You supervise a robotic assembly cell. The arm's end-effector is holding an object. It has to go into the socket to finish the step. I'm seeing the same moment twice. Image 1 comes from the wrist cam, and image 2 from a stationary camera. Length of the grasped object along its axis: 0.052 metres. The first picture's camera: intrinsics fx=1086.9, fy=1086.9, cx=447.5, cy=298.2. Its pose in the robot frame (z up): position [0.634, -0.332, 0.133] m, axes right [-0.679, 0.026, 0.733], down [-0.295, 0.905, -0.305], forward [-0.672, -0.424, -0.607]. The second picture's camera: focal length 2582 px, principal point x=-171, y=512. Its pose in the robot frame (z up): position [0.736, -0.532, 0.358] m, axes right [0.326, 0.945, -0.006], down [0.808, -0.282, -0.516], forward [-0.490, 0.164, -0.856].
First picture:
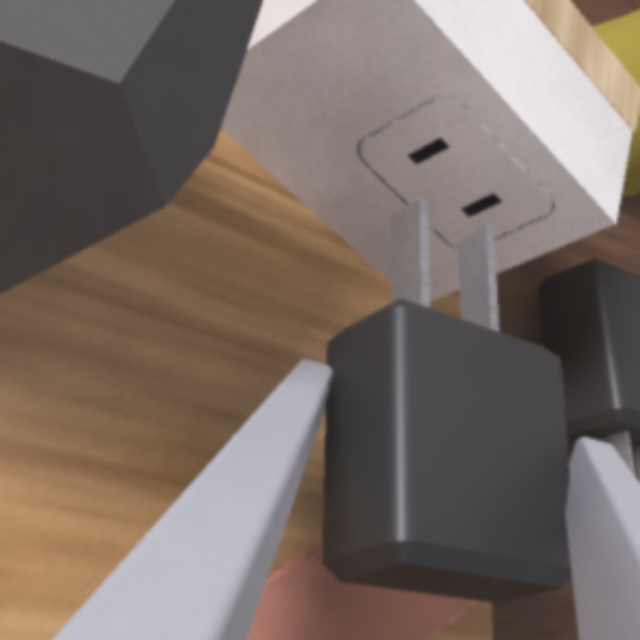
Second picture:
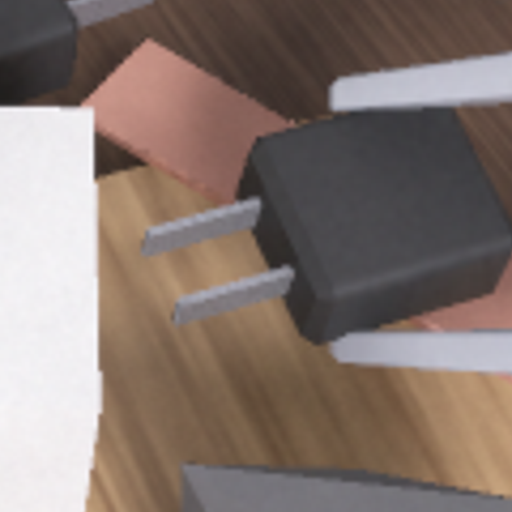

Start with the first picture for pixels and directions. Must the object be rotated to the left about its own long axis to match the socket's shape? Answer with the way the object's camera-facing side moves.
No
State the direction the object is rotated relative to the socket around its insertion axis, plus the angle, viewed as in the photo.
counterclockwise, 6°
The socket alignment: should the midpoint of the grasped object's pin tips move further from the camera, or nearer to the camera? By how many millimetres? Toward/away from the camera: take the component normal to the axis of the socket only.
Further, 1.9 mm
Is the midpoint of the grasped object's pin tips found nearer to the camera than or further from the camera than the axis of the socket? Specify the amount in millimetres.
Nearer, 1.9 mm
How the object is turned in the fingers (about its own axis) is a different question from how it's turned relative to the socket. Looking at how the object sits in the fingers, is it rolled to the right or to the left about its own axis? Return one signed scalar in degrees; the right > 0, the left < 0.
31
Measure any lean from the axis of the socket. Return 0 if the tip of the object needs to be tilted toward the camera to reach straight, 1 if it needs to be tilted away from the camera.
1
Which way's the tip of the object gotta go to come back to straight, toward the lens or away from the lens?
Away
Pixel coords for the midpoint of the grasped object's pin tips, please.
x=443, y=219
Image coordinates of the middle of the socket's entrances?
x=455, y=178
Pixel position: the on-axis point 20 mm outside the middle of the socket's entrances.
x=425, y=272
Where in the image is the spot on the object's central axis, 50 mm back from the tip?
x=452, y=564
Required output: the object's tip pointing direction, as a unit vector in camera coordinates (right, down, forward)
[-0.03, -0.90, 0.43]
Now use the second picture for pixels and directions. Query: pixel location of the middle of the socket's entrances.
x=86, y=277
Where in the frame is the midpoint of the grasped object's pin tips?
x=159, y=278
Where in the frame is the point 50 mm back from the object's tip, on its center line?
x=458, y=192
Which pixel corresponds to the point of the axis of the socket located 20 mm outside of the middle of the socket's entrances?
x=217, y=280
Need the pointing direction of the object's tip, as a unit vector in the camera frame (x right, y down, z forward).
[-0.95, 0.28, -0.15]
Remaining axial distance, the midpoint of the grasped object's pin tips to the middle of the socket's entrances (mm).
10.9 mm
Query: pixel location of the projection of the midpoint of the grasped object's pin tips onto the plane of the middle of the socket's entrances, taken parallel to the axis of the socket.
x=87, y=276
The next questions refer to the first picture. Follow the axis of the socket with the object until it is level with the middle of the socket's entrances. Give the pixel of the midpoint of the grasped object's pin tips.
x=459, y=170
